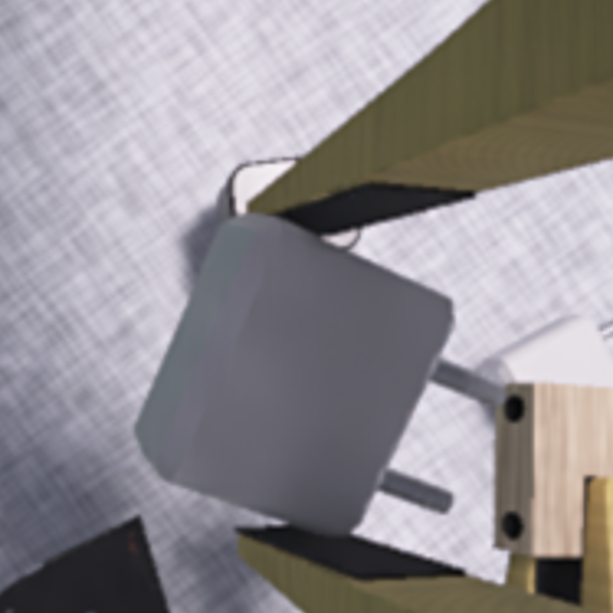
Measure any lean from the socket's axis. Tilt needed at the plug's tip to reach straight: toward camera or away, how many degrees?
Away, 3°
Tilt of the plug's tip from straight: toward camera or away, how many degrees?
Toward, 3°
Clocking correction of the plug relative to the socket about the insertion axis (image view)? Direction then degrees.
CCW 18 deg
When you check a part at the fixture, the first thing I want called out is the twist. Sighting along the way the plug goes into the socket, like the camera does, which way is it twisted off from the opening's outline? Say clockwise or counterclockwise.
clockwise
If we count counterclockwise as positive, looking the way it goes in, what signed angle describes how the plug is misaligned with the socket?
-18°
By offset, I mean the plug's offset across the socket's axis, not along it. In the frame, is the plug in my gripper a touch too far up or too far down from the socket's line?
up
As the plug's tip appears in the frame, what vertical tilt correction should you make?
Tip tilted up
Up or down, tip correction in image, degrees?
Up 16°
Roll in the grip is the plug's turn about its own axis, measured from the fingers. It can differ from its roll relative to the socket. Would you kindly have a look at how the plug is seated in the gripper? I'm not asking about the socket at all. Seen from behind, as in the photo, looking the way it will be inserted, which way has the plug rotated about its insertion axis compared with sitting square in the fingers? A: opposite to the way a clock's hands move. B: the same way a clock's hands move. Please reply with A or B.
B
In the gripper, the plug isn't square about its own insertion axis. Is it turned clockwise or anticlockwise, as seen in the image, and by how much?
clockwise, 14°
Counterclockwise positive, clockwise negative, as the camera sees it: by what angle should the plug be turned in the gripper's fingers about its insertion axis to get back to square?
14°
